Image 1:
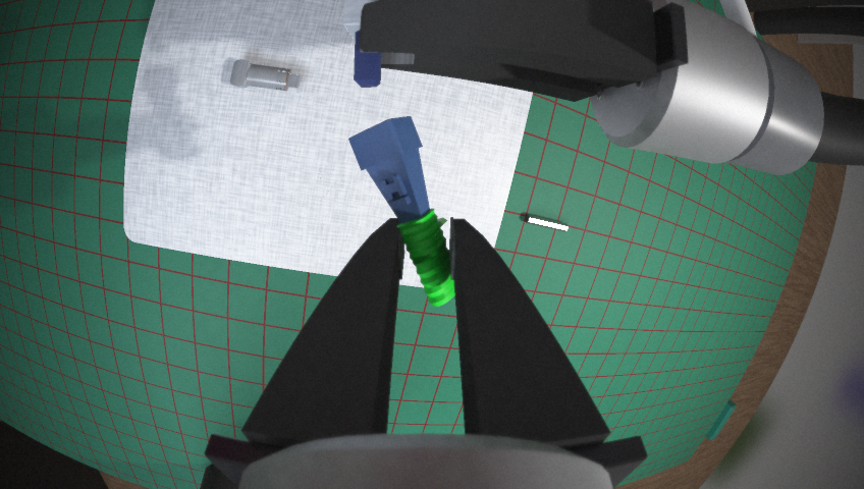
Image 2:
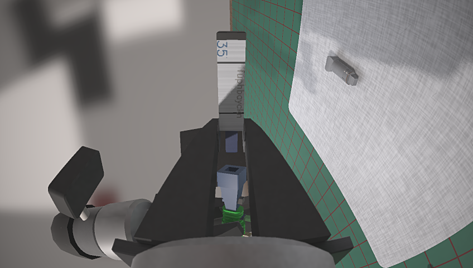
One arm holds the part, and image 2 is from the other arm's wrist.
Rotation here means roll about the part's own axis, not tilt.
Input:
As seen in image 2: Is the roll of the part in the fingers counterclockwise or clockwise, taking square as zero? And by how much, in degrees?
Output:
23° clockwise
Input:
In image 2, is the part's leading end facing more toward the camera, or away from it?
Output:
Toward
